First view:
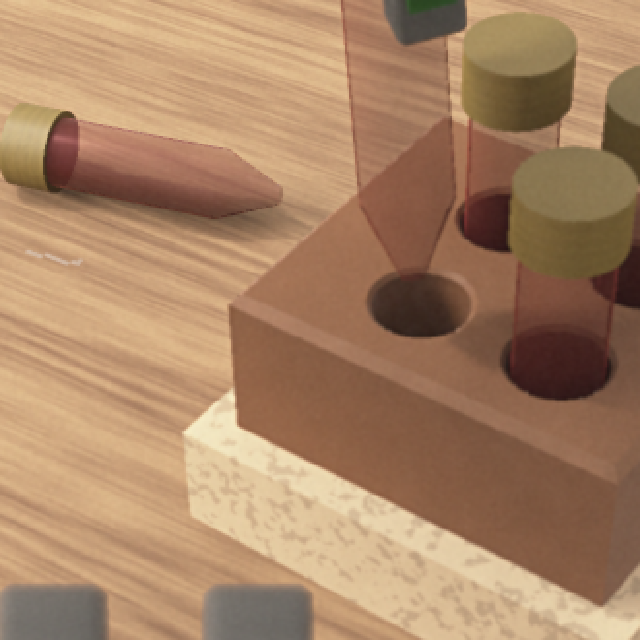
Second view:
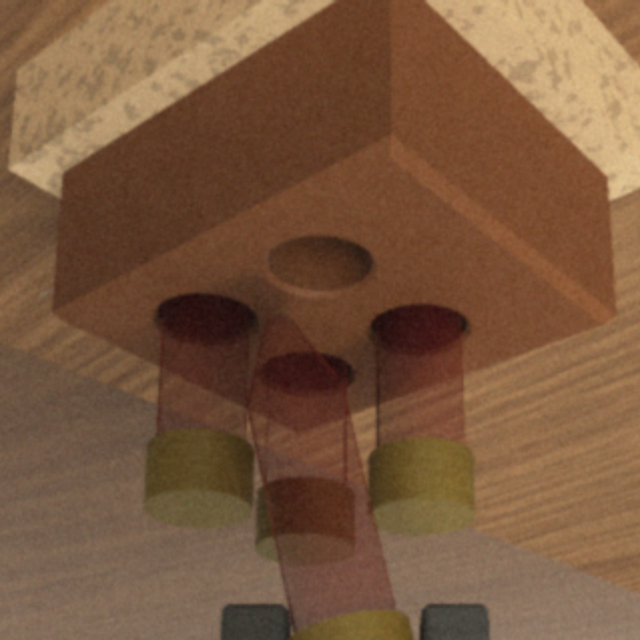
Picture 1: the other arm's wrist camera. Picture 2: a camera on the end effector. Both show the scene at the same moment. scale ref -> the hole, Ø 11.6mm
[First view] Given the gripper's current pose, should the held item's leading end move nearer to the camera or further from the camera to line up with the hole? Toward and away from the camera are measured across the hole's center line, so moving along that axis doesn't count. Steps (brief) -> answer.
The first view: tip at (412, 276), hole at (421, 301)
The second view: tip at (278, 320), hole at (320, 268)
Let g be the gap along the axis, d the offset away from the first view's camera, and s the offset to the right in the first view
s ≈ -1.0 mm
In the first view it looks 2.8 mm out along the axis: 0.76 g + 0.64 d = 2.8
In the second view it looks -4.5 mm across the axis (right is positive): 0.97 d - 0.25 s = -4.5
Solving: g = 7.8 mm, d = -4.9 mm
Final answer: further

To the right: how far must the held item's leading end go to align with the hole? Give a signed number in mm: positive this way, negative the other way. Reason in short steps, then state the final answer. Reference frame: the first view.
Tip at (412, 276), hole at (421, 301)
Gap along the axis ≈ 7.8 mm
Pushed straight in, it lands at (411, 329)
Its miss has a component of 9.1 px to the left
Scale that way ≈ 8.81 px/mm
Offset = 9.1 / 8.81 = 1.0 mm
Final answer: 1.0

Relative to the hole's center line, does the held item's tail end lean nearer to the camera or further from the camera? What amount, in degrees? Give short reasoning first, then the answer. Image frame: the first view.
Tip at (412, 276)
20 mm back along its center line: (400, 106)
If it were straight, that would be at (415, 125)
The difference has a component of 22.2 px further from the camera
At about 5.66 px/mm, that's 22.2 / 5.66 = 3.9 mm
Its tail end leans asin(3.9 / 20) = 11° that way, so its tip points nearer to the camera
Final answer: further, 11 deg

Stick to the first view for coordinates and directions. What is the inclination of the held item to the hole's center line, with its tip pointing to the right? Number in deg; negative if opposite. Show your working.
Tip at (412, 276)
20 mm back along its center line: (400, 106)
If it were straight, that would be at (415, 125)
The difference has a component of 15.9 px to the left
At about 9.67 px/mm, that's 15.9 / 9.67 = 1.6 mm
Its tail end leans asin(1.6 / 20) = 5° that way, so its tip points to the right
Final answer: 5
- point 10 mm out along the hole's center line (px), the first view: (423, 232)
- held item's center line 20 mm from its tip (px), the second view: (315, 487)
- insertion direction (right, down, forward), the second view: [0.00, -0.96, 0.29]
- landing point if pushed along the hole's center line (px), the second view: (279, 256)
